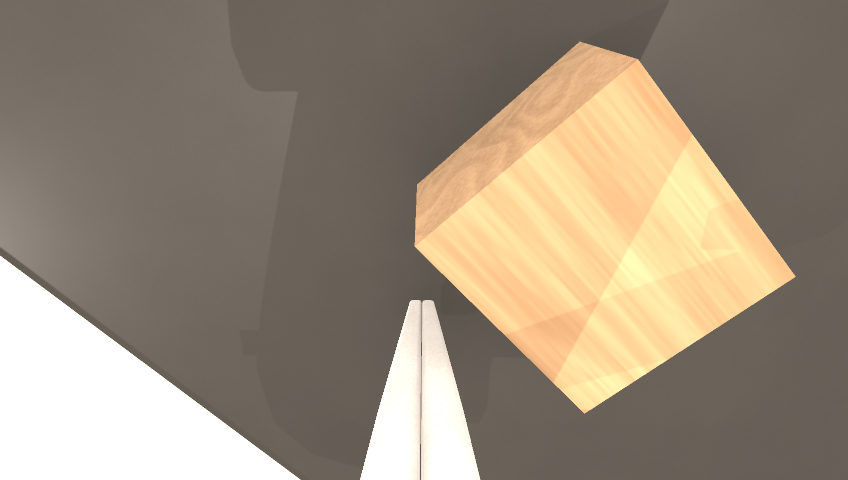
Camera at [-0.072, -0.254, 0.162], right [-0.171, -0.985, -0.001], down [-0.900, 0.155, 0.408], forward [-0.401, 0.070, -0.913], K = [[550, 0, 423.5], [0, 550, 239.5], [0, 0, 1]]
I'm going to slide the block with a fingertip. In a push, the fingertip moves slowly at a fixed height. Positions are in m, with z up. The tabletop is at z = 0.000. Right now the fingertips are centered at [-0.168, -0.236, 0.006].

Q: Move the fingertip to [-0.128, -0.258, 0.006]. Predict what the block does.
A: It slides, and turns clockwise by about 25° (seen from above).

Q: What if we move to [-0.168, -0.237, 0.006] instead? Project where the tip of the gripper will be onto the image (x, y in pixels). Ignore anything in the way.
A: [423, 317]

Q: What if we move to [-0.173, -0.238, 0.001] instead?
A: [428, 321]

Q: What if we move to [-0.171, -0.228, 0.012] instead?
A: [397, 338]
